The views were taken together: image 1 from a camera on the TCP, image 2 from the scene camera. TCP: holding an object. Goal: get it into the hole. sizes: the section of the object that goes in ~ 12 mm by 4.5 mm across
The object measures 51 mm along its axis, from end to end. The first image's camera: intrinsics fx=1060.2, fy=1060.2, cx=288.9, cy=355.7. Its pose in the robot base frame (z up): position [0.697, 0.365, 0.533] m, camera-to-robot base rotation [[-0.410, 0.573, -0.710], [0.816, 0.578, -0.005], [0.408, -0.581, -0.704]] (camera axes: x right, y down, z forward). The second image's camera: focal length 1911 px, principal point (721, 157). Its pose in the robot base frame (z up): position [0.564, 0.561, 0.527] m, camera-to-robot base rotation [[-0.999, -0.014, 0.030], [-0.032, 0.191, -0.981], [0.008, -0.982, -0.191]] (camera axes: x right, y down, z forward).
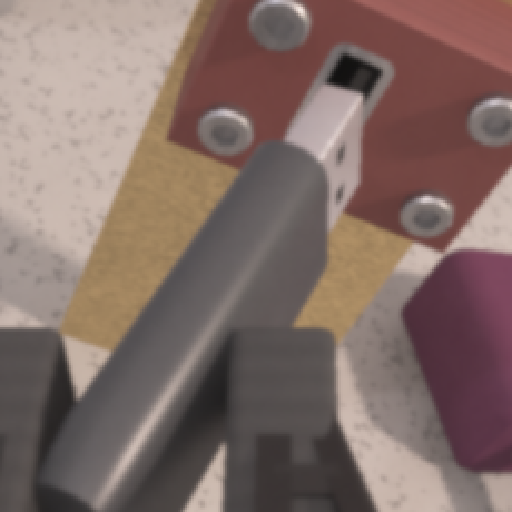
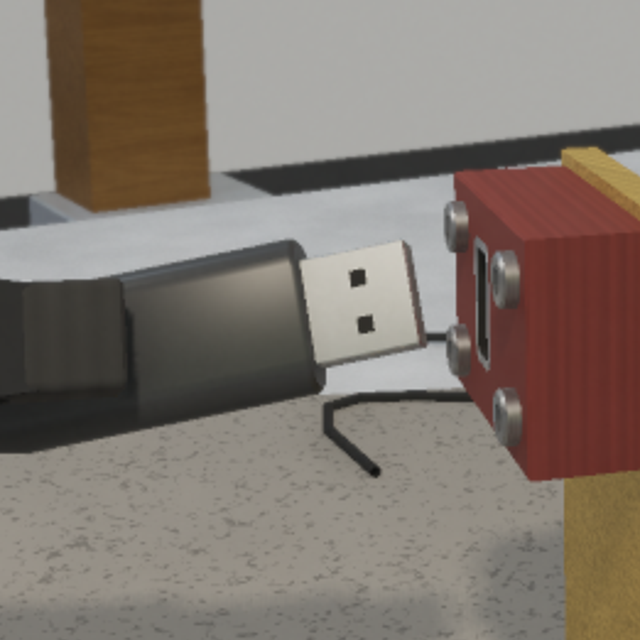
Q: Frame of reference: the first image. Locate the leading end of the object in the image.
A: (341, 134)

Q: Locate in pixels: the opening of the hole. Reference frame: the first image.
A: (338, 104)

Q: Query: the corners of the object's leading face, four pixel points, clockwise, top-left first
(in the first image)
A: (322, 81), (363, 93), (359, 183), (321, 172)

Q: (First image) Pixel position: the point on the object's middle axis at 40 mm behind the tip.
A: (153, 427)

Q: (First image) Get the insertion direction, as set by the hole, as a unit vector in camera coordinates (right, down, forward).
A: [0.09, -0.74, 0.66]

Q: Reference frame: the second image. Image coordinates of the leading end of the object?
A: (415, 293)

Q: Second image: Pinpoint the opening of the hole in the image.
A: (482, 303)

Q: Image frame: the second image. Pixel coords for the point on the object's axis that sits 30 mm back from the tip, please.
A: (152, 347)

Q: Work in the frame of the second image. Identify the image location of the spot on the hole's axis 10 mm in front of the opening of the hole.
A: (394, 310)

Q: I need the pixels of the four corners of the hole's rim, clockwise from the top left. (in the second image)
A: (477, 244), (486, 254), (488, 362), (478, 350)

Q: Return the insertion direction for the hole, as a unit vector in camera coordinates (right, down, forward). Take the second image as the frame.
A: [0.94, -0.06, 0.32]

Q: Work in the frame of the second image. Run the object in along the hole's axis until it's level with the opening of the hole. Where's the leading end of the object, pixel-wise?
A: (482, 288)

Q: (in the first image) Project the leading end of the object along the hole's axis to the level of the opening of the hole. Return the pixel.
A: (345, 92)

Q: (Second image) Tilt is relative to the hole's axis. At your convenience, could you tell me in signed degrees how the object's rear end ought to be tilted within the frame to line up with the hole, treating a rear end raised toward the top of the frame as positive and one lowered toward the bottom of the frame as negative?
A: +7°

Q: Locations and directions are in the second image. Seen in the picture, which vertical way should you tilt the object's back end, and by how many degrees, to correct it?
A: Up, 7°

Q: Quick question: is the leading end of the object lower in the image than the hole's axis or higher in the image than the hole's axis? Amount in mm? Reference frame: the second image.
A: higher, 1.7 mm

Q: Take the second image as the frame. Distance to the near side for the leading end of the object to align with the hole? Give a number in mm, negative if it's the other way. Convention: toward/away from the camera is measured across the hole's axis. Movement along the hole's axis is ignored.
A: -0.5

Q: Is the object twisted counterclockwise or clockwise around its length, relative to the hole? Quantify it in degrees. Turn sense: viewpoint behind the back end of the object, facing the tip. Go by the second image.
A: counterclockwise, 24°

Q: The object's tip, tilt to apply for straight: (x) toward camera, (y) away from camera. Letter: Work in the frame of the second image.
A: y

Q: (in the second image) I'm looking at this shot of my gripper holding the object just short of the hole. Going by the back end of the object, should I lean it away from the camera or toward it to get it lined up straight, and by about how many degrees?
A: Toward the camera, 19°
